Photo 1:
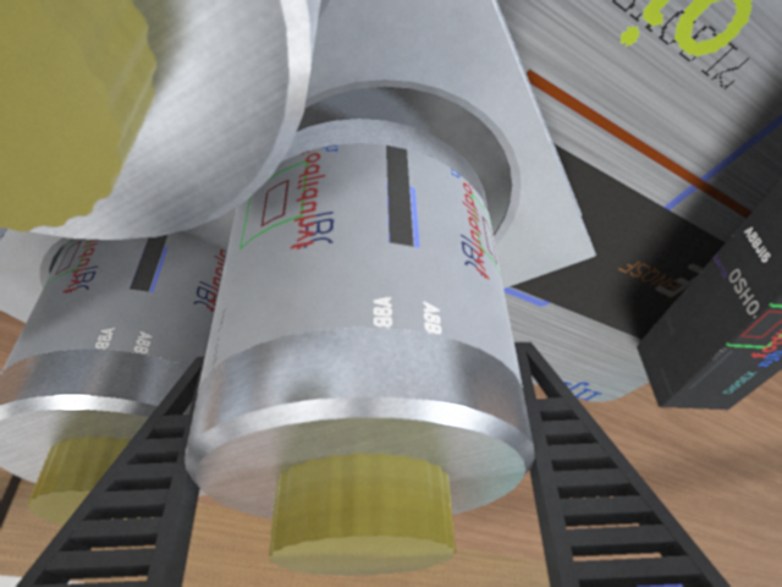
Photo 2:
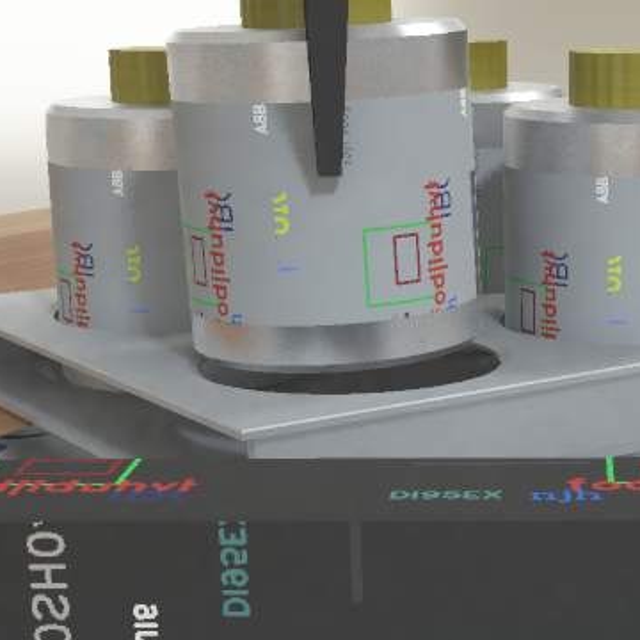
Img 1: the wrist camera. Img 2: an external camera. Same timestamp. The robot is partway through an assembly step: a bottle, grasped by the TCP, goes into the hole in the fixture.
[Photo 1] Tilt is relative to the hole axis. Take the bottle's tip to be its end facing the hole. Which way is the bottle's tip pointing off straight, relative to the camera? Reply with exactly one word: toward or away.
toward
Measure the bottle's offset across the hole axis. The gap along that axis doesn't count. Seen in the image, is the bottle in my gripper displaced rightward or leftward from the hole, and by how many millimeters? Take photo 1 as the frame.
Leftward, 5.3 mm
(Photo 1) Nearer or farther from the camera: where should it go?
nearer
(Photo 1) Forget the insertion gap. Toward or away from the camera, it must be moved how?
Toward the camera
